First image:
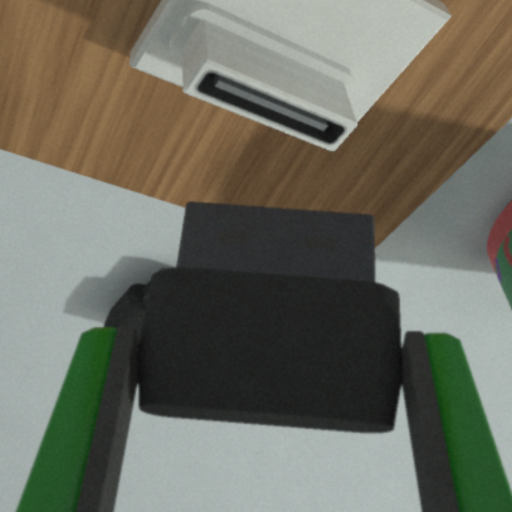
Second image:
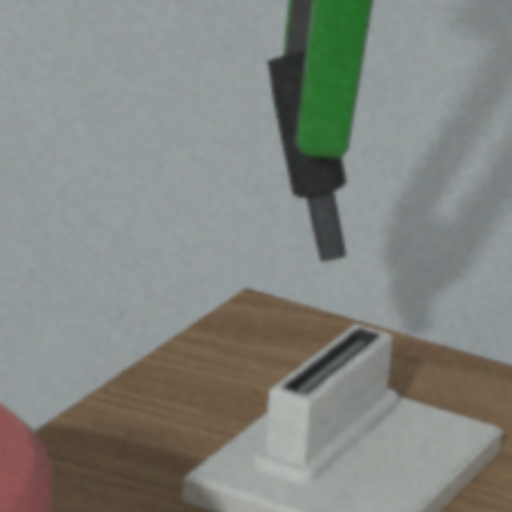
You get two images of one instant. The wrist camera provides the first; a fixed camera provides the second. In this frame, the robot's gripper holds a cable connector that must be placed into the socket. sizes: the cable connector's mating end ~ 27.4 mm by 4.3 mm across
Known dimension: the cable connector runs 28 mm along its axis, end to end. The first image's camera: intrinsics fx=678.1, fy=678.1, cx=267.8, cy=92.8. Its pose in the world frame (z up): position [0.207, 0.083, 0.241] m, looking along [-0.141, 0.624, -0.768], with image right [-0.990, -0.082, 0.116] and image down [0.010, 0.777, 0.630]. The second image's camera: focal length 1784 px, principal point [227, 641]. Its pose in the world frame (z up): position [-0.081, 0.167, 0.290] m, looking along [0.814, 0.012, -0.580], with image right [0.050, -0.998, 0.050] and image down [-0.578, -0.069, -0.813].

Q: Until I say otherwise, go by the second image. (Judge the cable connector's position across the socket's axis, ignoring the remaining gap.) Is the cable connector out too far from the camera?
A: Yes

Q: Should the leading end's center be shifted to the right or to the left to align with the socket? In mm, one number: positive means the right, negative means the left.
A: +2.5

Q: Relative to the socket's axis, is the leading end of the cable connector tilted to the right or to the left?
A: Right

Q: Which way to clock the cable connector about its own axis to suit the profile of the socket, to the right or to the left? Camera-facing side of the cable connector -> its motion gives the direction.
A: Left

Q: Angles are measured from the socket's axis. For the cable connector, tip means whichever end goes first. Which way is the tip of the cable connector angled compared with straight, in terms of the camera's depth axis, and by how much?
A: Toward the camera, 9°

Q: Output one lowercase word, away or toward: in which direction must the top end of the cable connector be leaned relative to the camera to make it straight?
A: toward
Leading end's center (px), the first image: [279, 213]
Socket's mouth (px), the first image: [274, 109]
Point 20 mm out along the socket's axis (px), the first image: [290, 199]
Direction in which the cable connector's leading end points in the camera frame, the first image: [0.07, -0.81, 0.58]
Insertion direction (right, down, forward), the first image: [-0.12, -0.63, 0.77]
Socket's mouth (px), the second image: [333, 360]
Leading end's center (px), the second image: [328, 240]
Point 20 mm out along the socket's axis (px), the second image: [343, 248]
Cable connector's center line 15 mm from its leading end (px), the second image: [310, 148]
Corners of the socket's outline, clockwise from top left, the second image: [281, 388], [358, 327], [382, 334], [305, 396]
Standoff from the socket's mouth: 20.5 mm
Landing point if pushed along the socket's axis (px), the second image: [318, 355]
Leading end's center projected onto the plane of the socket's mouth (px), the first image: [264, 120]

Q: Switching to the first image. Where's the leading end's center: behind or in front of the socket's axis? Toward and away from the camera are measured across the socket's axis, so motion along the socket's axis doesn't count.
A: Behind
